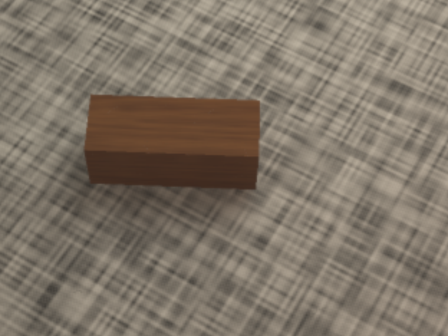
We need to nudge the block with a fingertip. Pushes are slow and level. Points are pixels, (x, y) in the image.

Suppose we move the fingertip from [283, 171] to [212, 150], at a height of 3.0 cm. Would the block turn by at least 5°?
No.
